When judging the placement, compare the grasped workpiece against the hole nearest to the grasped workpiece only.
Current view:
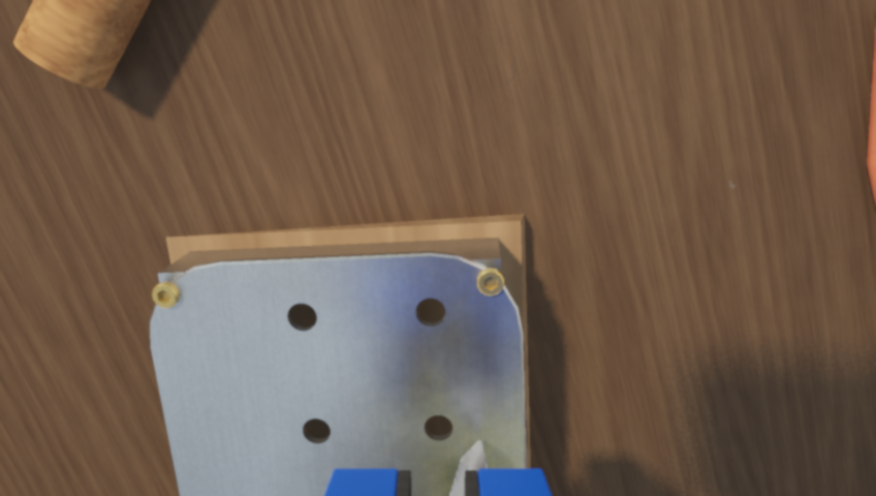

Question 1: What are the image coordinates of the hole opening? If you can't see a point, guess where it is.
[438, 428]
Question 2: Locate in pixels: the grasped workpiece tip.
[480, 442]
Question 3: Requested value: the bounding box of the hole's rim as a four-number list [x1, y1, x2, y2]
[424, 415, 452, 440]
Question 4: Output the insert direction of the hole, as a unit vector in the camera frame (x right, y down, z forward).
[0.05, -0.28, 0.96]
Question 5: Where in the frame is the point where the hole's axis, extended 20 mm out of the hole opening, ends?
[432, 495]
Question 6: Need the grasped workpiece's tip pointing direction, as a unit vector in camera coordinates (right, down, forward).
[0.22, -0.27, 0.94]
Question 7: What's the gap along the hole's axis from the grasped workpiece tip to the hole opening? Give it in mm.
1.9 mm
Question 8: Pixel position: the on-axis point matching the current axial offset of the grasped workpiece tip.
[438, 433]
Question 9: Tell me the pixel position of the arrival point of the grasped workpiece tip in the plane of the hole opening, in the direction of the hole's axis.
[479, 436]
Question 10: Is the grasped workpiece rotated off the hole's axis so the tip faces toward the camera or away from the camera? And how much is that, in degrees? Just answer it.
0 degrees
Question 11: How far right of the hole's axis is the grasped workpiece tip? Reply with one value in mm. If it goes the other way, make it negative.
7.9
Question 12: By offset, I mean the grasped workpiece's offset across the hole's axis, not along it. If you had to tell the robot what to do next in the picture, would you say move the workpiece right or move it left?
I'd say move it left.
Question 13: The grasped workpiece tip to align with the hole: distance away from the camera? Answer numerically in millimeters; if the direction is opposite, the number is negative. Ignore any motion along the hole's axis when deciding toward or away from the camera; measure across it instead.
-1.4
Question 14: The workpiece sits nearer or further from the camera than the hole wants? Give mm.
Further, 1.4 mm.
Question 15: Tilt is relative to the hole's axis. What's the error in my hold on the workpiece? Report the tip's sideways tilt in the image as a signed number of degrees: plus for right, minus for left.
10°
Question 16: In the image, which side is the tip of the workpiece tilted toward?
Right
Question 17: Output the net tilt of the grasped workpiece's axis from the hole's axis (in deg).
10 degrees
